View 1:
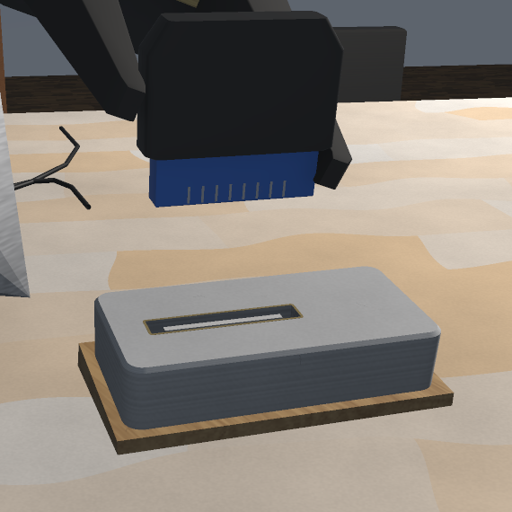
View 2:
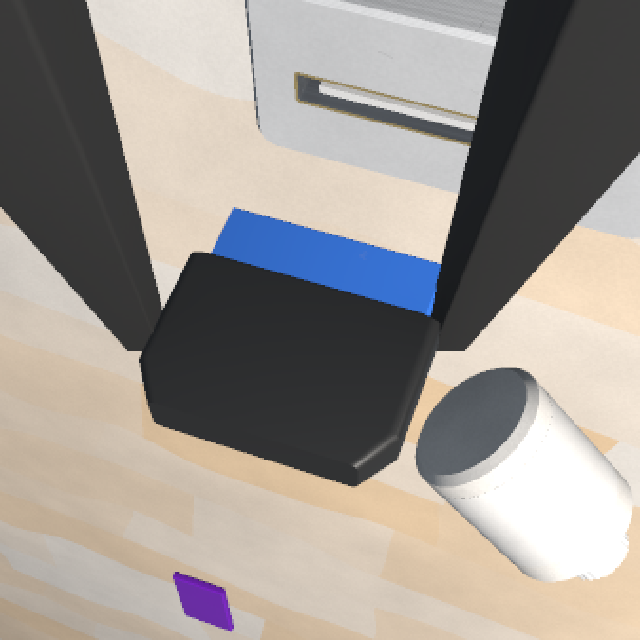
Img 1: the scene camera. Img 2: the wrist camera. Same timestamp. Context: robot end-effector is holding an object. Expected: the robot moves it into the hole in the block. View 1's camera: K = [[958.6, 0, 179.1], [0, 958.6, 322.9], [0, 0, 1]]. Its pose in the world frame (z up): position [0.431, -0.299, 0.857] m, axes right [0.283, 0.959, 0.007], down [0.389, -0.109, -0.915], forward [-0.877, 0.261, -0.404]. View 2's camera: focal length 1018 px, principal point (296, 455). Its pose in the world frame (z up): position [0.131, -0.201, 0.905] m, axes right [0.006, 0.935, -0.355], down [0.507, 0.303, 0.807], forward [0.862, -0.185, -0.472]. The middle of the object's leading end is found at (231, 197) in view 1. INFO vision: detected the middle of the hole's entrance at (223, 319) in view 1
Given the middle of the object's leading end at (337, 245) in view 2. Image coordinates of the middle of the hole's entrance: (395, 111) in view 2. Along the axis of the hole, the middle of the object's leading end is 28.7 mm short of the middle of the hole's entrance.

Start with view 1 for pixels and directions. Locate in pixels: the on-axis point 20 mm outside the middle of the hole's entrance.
(229, 236)
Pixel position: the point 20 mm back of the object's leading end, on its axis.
(238, 101)
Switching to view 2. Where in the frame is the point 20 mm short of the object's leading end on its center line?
(292, 350)
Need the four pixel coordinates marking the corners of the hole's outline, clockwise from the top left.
(297, 74), (498, 124), (493, 149), (298, 99)
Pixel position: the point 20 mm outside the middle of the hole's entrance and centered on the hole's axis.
(355, 202)
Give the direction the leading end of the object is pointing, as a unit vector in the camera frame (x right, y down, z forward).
[0.35, -0.85, 0.39]
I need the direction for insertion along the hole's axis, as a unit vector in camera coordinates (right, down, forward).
[0.35, -0.85, 0.39]
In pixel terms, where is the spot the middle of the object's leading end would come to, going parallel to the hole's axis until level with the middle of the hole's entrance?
(395, 111)
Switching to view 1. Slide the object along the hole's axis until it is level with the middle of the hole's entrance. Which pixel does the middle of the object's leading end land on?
(224, 318)
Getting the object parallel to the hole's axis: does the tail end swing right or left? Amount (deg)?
0°
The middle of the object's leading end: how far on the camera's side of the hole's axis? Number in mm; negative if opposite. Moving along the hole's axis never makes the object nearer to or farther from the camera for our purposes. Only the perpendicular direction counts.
-0.1
